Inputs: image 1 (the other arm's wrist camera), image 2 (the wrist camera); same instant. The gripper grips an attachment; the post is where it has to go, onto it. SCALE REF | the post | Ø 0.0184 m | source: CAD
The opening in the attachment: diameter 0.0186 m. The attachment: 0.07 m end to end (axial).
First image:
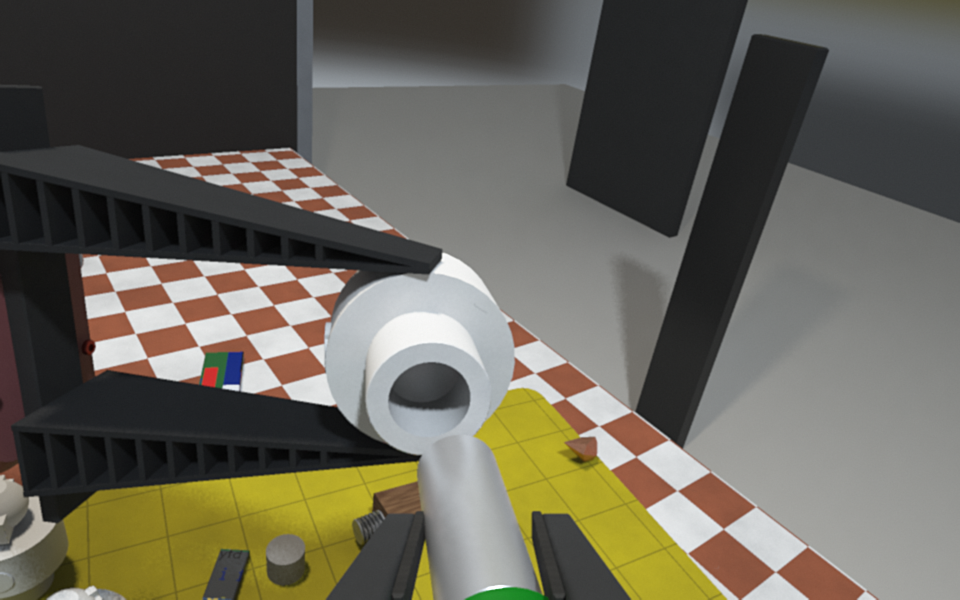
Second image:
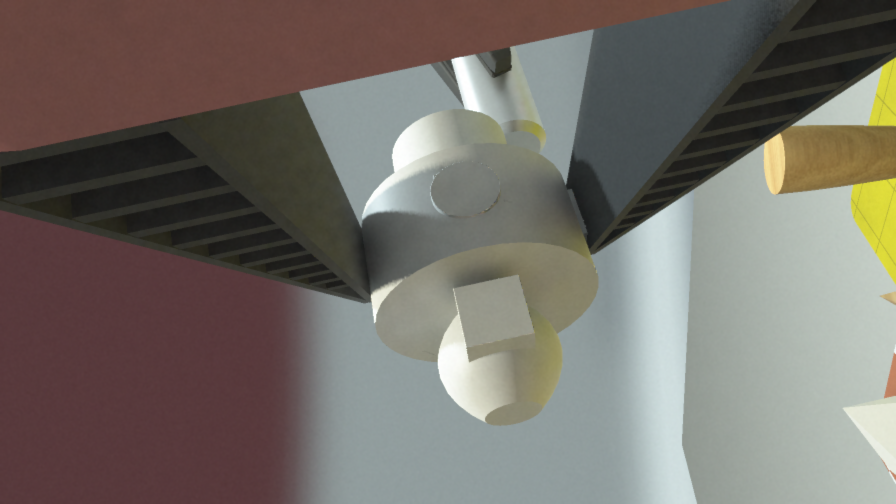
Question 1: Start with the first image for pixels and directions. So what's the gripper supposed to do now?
Move the attachment 2.5 mm to the right and 17.5 mm further from the camera. Then guide it straight on.
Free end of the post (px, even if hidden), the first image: (455, 465)
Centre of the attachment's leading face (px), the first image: (429, 400)
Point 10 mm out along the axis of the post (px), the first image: (450, 443)
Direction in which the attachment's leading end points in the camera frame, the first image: [0.16, 0.30, -0.94]
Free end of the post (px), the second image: (513, 151)
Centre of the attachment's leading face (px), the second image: (448, 150)
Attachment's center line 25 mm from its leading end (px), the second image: (468, 230)
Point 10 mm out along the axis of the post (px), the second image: (522, 180)
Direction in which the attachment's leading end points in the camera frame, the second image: [-0.18, -0.81, 0.56]
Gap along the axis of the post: 1.0 mm
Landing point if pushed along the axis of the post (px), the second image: (448, 147)
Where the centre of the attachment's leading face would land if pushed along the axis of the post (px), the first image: (430, 402)
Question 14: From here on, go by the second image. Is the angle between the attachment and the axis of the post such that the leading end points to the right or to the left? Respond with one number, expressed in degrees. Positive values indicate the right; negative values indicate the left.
0.0
